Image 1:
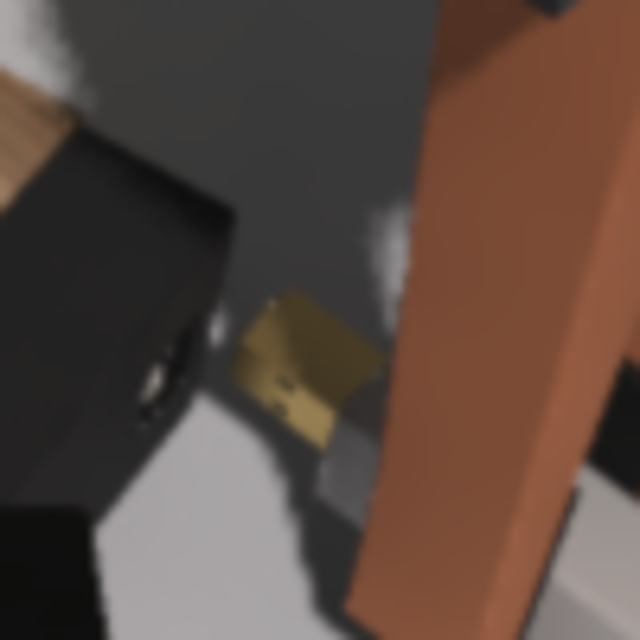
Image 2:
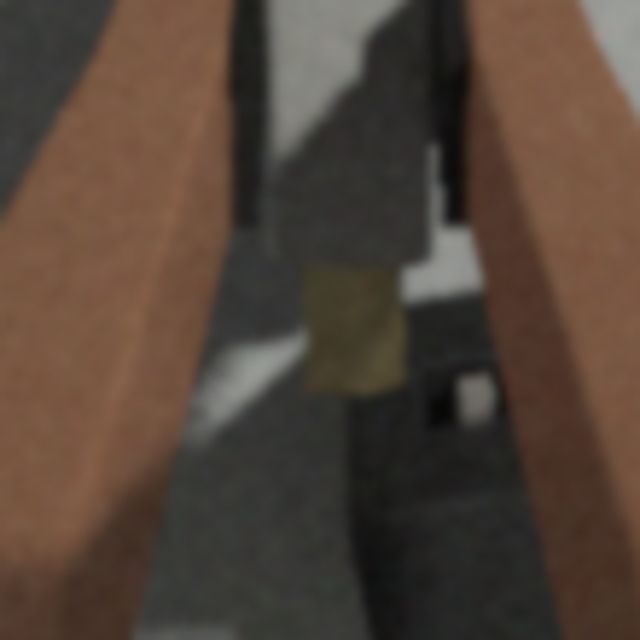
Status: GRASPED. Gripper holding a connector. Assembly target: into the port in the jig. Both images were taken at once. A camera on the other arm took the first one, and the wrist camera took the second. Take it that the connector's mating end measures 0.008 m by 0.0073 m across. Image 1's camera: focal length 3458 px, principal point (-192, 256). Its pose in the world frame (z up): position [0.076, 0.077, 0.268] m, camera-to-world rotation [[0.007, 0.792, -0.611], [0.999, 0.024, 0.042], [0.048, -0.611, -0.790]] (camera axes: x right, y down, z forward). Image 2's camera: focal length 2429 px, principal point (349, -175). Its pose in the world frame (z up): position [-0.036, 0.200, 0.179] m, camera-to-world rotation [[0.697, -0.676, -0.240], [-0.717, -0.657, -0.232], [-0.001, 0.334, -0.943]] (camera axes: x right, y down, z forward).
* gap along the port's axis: 5 mm
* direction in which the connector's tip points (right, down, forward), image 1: [-0.71, -0.57, 0.40]
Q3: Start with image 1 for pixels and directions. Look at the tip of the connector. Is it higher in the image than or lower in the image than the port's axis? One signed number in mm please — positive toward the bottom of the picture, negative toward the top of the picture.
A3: -8
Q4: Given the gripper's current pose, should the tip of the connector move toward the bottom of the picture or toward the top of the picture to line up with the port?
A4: down
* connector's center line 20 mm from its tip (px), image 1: (434, 468)
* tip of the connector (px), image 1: (259, 335)
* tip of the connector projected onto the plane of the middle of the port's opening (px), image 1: (213, 309)
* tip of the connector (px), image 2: (355, 366)
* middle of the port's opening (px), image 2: (474, 391)
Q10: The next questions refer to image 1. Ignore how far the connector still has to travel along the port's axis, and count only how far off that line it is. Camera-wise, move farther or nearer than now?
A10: Nearer
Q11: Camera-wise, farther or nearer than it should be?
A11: Farther
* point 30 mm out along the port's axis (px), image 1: (458, 549)
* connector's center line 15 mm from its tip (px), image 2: (352, 188)
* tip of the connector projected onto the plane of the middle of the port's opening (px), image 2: (367, 421)
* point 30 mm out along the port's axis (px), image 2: (405, 37)
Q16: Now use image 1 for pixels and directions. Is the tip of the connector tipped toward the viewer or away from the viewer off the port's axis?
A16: away
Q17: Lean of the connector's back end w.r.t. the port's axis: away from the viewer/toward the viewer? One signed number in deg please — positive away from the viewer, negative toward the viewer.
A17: -6
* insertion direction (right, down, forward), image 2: [0.18, 0.93, 0.33]
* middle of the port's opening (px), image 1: (163, 379)
